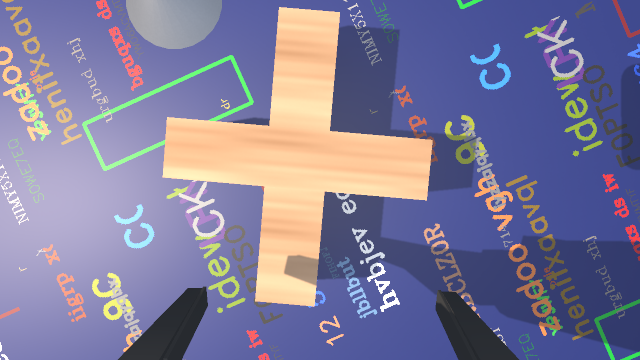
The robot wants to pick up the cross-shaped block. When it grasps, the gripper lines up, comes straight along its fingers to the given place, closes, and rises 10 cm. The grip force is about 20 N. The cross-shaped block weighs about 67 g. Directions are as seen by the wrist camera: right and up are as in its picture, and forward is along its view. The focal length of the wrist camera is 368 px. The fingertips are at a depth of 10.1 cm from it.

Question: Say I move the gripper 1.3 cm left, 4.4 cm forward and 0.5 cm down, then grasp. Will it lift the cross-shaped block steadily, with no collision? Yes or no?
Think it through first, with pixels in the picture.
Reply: Open fingertips: (208, 274) and (368, 276)
Their height above the table: 1.5 cm
Way in: clear.
The fingers overlap it by 1.7 cm from their tips.
Width at the pads: 2.1 cm
Once gripped, the pads press on it head-on.
Weight: about 67 g
Center of mass: (299, 159)
The pads can hold that.
Answer: Yes

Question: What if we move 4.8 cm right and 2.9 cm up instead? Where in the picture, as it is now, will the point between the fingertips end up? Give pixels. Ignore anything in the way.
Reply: (494, 191)

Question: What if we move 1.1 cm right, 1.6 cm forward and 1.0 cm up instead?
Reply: (354, 249)

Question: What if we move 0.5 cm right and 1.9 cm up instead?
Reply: (338, 229)
